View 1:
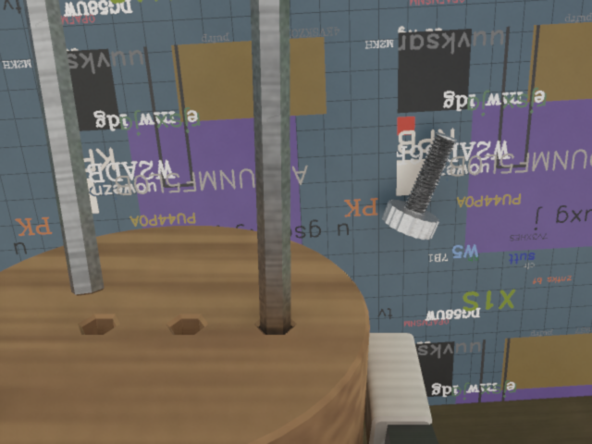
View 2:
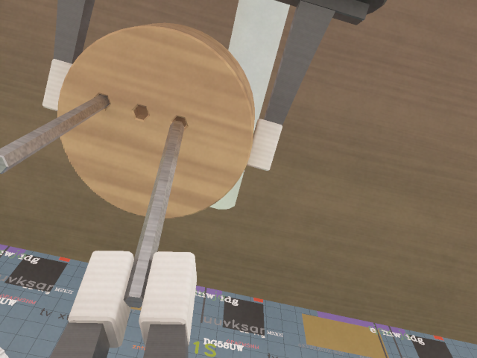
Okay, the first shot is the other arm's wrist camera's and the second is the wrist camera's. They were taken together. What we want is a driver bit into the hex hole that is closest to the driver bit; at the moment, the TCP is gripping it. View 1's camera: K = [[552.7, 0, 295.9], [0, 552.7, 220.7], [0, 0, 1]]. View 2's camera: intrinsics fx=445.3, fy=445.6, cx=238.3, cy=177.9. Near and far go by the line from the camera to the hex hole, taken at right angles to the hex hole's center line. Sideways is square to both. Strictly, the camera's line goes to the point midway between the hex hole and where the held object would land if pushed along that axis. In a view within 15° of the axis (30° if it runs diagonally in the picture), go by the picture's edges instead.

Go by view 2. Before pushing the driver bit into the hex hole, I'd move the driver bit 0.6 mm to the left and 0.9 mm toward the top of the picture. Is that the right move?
No. That move goes the wrong way. Tilt the driver bit's tail end 17° toward the top of the picture, pivoting on its tip. Roll it 5° clockwise, as seen from its tail end. Move the driver bit 0.6 mm to the left and 0.9 mm toward the bottom of the picture. Then push it straight in.
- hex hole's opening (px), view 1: x=98, y=324
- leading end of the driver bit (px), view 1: x=88, y=291
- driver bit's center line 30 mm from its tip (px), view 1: x=52, y=74
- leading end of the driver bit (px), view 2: x=177, y=125
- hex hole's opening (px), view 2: x=179, y=123
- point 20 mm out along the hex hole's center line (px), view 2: x=166, y=141
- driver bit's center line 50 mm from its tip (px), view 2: x=149, y=242
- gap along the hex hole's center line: 6.0 mm
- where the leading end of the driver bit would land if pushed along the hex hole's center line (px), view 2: x=180, y=121
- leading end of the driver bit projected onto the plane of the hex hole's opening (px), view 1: x=94, y=327

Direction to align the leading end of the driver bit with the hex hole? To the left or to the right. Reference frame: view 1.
right
